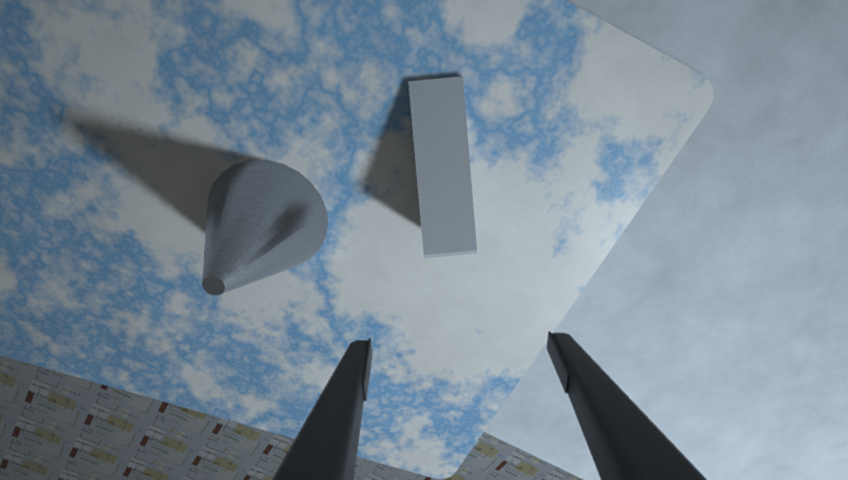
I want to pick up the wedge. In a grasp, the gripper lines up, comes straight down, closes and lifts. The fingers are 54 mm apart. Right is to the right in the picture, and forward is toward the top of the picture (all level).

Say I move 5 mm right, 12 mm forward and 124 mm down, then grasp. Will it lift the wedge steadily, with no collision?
Yes

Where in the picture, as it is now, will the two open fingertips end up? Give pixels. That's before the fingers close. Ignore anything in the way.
[399, 184] and [496, 180]
